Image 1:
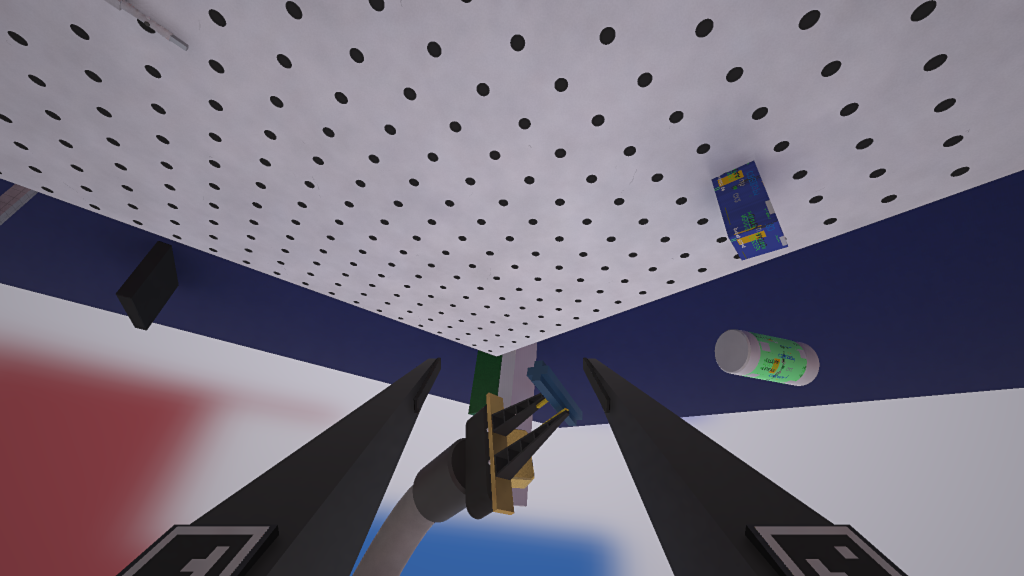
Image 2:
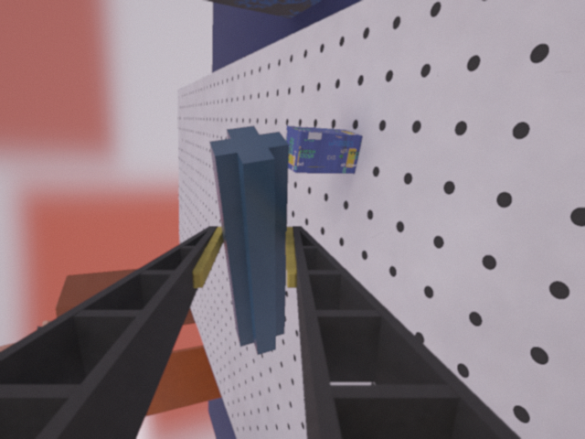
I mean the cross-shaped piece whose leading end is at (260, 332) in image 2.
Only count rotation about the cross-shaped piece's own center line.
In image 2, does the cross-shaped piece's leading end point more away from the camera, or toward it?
away
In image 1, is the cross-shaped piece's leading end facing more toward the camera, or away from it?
toward
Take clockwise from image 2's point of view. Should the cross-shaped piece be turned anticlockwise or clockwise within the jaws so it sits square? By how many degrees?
clockwise, 18.4°
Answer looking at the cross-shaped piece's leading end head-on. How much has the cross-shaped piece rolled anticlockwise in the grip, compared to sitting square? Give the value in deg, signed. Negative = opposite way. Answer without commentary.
-18.4
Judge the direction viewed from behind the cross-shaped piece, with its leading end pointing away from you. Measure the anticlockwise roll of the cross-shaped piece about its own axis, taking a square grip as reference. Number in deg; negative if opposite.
18.4
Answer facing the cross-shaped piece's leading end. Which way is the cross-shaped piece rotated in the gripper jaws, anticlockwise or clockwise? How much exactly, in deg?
clockwise, 18.4°
